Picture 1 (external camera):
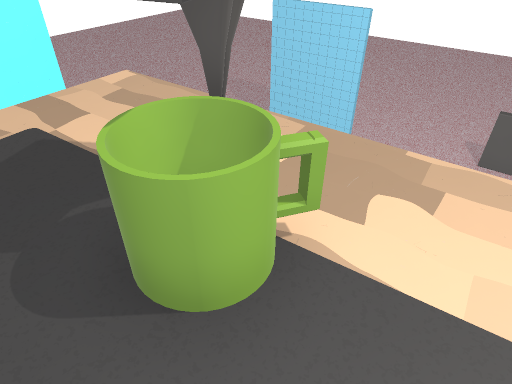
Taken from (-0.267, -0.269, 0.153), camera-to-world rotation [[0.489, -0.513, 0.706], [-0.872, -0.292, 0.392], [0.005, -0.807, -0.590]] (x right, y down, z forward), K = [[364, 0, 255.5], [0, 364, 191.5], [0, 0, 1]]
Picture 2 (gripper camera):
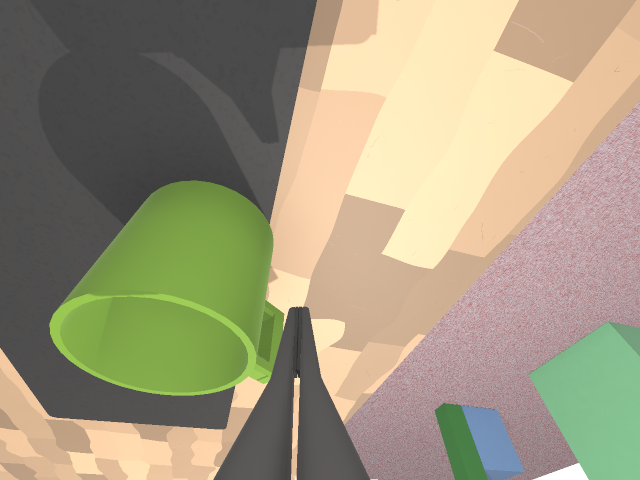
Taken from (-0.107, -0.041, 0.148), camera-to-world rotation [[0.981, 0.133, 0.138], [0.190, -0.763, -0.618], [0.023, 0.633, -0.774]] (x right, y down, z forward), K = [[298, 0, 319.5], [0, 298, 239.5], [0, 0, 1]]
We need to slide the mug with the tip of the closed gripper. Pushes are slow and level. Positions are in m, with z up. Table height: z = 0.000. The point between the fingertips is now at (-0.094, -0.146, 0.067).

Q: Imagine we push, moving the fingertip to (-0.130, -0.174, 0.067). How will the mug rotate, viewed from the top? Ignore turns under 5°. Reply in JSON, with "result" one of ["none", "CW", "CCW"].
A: {"result": "CW"}

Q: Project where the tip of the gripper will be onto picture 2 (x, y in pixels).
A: (214, 339)

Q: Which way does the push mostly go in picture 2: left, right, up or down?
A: left

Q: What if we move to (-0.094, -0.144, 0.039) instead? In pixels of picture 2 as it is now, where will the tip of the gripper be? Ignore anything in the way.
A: (301, 263)

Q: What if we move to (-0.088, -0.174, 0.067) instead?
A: (302, 346)
